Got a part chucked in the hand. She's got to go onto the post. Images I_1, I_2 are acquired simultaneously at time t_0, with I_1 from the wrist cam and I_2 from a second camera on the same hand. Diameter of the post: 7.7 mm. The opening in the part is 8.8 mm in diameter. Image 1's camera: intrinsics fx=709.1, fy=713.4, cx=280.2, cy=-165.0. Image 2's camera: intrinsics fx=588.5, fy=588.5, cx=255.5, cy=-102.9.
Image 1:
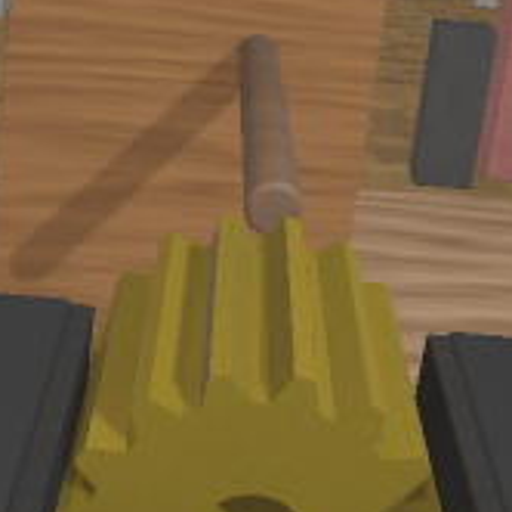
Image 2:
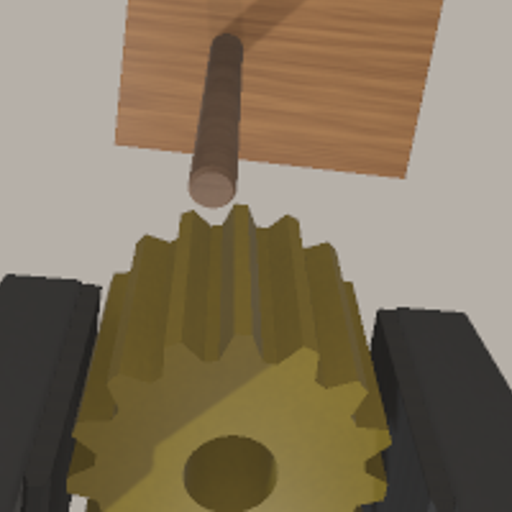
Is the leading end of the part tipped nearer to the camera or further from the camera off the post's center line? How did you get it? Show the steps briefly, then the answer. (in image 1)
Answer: Leading end at (249, 349)
10 mm back along its center line: (248, 452)
If it were straight, that would be at (253, 448)
The difference has a component of 4.0 px further from the camera
At about 10.23 px/mm, that's 4.0 / 10.23 = 0.4 mm
Its tail end leans asin(0.4 / 10) = 2° that way, so its leading end points nearer to the camera
Final answer: nearer
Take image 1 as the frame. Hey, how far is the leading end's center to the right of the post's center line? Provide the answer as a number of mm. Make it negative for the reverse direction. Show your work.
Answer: Leading end at (249, 349), post at (273, 211)
Gap along the axis ≈ 21.1 mm
Pushed straight on, it lands at (244, 210)
Its miss has a component of 29.3 px to the left
Scale that way ≈ 7.75 px/mm
Offset = 29.3 / 7.75 = 3.8 mm
Final answer: -3.8
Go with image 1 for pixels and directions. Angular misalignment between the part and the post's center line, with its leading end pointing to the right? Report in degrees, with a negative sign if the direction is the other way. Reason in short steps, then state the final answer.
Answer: Leading end at (249, 349)
10 mm back along its center line: (248, 452)
If it were straight, that would be at (253, 448)
The difference has a component of 4.6 px to the left
At about 11.72 px/mm, that's 4.6 / 11.72 = 0.4 mm
Its tail end leans asin(0.4 / 10) = 2° that way, so its leading end points to the right
Final answer: +2
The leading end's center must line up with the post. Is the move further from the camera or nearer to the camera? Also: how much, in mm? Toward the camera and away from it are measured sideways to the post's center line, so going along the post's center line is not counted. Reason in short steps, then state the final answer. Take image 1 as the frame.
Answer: Image 1: leading end at (249, 349), post at (273, 211)
Image 2: leading end at (231, 316), post at (212, 190)
Let g be the gap along the axis, d the offset away from image 1's camera, and s the offset to the right in image 1
s ≈ -3.8 mm
In image 1 it looks 11.7 mm out along the axis: 0.58 g + 0.81 d + 0.03 s = 11.7
In image 2 it looks 13.3 mm out along the axis: 0.63 g - 0.77 d + 0.12 s = 13.3
Solving: g = 21.2 mm, d = -0.6 mm
Final answer: 0.6 mm further
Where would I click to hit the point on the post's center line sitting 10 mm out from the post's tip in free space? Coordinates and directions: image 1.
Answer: (279, 268)
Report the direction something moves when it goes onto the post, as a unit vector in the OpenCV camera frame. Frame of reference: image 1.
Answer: [-0.07, -0.13, 0.99]
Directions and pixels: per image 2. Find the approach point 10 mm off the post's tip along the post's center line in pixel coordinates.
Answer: (207, 240)
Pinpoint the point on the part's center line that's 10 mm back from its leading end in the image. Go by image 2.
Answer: (231, 401)
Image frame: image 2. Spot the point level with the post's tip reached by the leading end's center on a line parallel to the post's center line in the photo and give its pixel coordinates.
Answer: (236, 192)
